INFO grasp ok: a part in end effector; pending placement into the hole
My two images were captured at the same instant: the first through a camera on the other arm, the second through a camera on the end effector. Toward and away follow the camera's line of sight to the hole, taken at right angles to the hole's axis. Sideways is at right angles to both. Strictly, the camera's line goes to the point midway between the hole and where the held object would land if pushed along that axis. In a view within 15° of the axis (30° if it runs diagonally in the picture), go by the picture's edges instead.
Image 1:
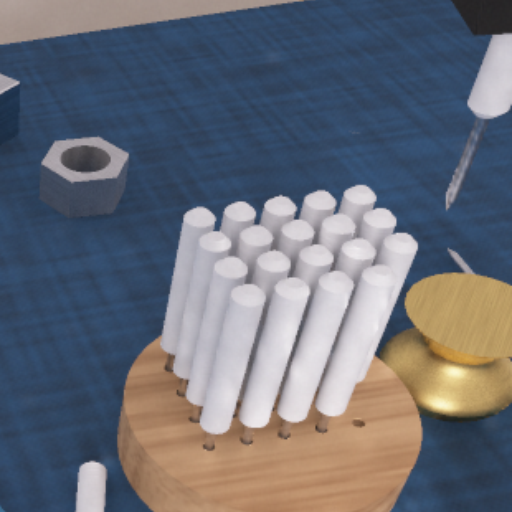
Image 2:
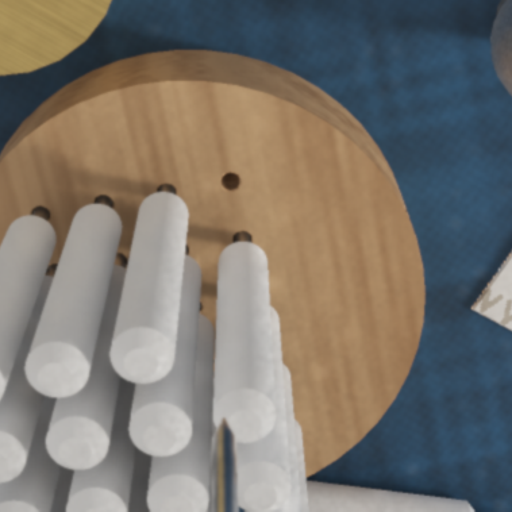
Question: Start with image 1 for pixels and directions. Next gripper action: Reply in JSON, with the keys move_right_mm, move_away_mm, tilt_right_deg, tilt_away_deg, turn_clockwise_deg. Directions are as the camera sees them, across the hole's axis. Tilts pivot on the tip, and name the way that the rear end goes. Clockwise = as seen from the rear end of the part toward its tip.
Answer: {"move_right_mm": 0.4, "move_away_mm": -0.3, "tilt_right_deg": 1, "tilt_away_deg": 2, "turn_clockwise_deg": 0}
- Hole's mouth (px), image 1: (358, 422)
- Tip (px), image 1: (446, 210)
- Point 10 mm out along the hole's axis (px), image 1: (368, 398)
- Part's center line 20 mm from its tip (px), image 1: (476, 134)
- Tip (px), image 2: (223, 418)
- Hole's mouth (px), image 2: (230, 181)
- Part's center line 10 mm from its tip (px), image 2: (224, 473)
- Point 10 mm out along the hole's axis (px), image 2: (230, 204)
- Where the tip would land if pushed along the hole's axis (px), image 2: (228, 183)
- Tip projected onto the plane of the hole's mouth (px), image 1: (357, 421)
